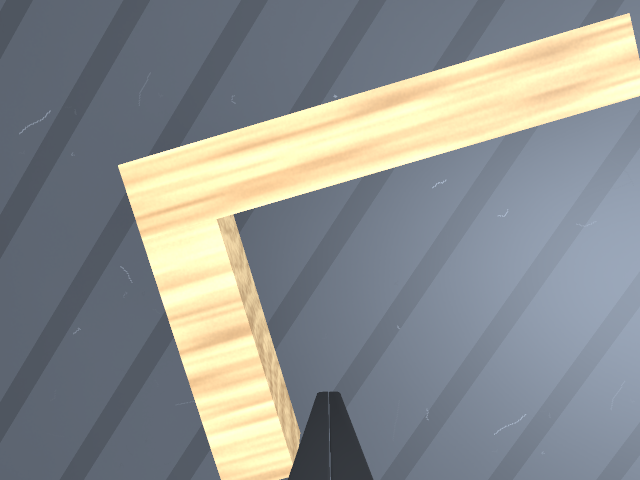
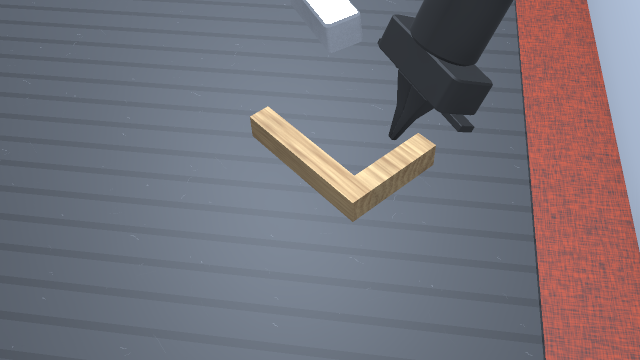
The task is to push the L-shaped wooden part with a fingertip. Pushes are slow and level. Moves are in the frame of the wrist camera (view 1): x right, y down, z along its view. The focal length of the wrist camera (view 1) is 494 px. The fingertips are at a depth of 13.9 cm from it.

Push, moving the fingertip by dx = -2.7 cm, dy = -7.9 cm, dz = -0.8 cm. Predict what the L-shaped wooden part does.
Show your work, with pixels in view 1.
The push goes from [328, 396] to [226, 108].
In view 1, it goes mostly up.
The center of mass is at [321, 212].
The push's line passes left of the center of mass.
Pushing up, left of the center of mass, turns it clockwise.
Answer: It slides, and turns clockwise by about 20° (seen from above).
